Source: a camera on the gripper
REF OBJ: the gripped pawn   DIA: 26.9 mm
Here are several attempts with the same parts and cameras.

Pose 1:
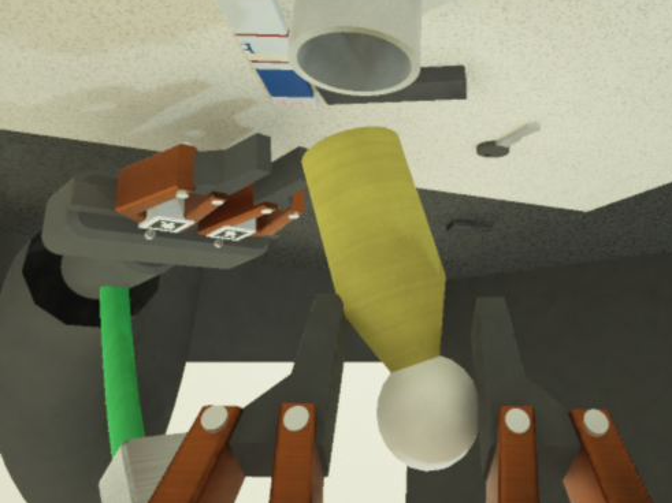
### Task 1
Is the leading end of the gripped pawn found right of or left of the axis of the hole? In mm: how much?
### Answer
0.7 mm right
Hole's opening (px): (354, 64)

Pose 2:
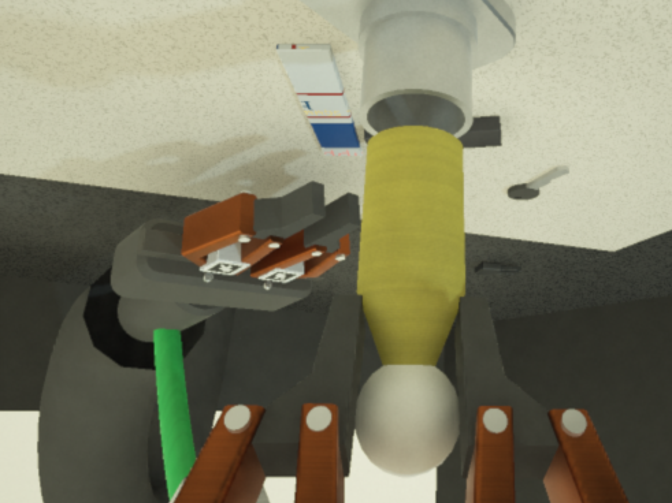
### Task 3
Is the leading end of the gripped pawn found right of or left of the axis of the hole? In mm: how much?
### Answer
0.0 mm
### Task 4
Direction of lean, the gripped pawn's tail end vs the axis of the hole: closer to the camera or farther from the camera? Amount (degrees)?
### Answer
0 degrees
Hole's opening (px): (416, 120)

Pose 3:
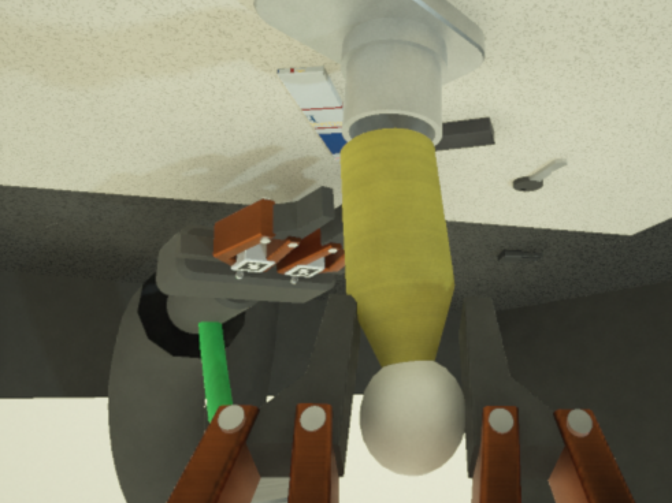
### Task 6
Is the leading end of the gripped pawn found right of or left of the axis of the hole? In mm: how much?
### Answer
1.2 mm left
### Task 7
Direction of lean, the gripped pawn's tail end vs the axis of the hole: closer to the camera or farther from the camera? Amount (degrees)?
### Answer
5 degrees closer
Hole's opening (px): (392, 134)

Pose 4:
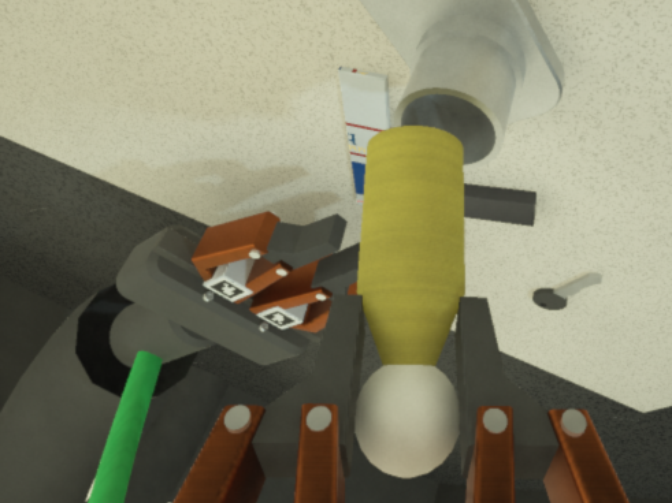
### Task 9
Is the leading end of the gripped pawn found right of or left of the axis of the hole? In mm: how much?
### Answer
7.1 mm left
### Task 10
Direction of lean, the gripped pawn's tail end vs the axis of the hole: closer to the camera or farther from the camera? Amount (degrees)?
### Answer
13 degrees farther
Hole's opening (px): (447, 131)

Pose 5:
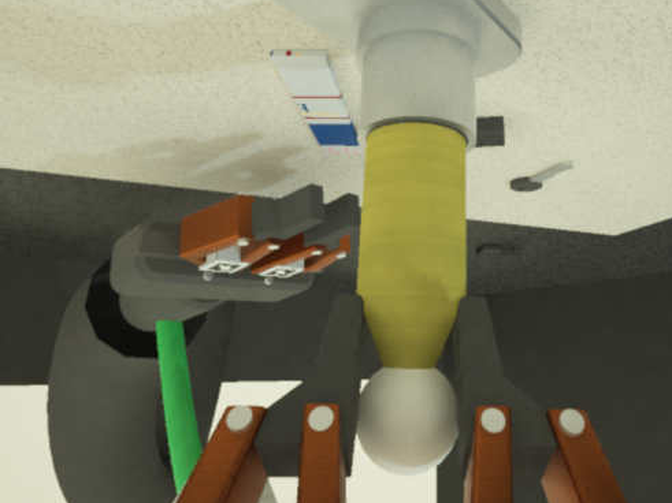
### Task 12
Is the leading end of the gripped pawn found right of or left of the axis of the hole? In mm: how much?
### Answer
0.3 mm left
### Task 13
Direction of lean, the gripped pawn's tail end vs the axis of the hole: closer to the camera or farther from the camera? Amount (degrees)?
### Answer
2 degrees farther
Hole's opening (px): (417, 142)

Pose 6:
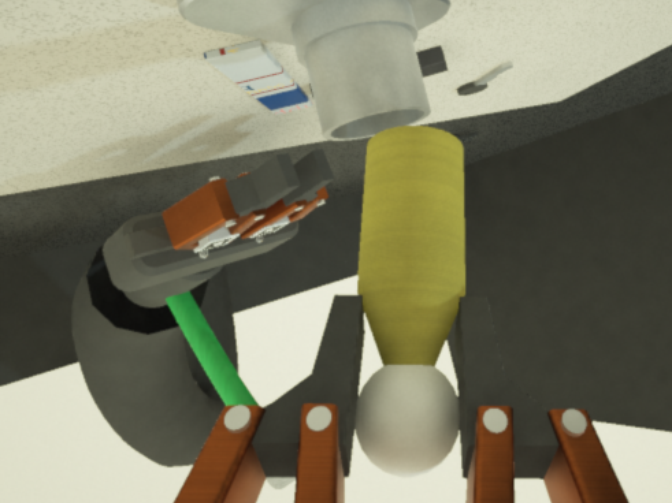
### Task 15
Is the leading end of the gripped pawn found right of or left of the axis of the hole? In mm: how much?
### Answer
8.8 mm right
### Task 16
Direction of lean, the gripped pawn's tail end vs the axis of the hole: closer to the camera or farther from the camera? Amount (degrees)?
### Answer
19 degrees closer
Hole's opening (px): (377, 124)

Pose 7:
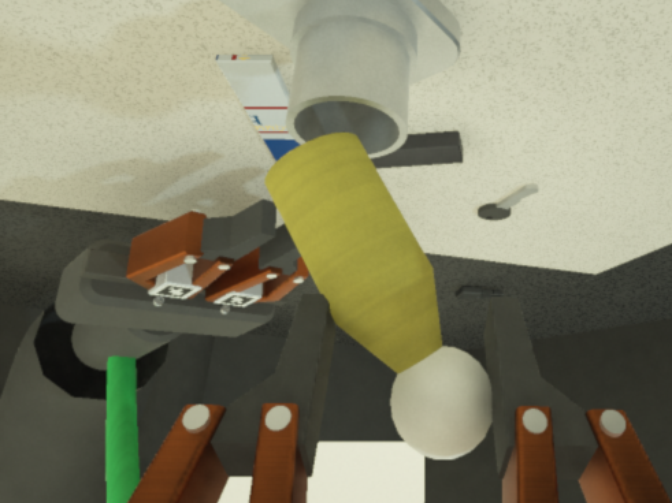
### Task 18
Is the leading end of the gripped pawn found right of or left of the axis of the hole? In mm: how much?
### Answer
8.2 mm left
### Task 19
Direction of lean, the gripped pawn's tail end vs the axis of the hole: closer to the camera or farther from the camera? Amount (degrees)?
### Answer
3 degrees farther
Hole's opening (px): (347, 130)
